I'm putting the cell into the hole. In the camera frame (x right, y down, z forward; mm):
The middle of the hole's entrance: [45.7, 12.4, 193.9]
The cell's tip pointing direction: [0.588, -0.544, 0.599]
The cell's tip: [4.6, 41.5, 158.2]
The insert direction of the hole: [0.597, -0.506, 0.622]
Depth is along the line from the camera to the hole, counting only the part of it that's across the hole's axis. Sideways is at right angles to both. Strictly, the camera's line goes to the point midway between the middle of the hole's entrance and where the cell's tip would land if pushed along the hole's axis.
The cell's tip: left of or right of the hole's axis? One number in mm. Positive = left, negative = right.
5.2

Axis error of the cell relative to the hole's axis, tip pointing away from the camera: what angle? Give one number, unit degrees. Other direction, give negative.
-2

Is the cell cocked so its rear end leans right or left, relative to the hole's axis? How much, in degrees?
1° right

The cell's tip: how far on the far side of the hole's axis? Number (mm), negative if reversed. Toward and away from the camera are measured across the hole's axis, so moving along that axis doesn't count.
2.0
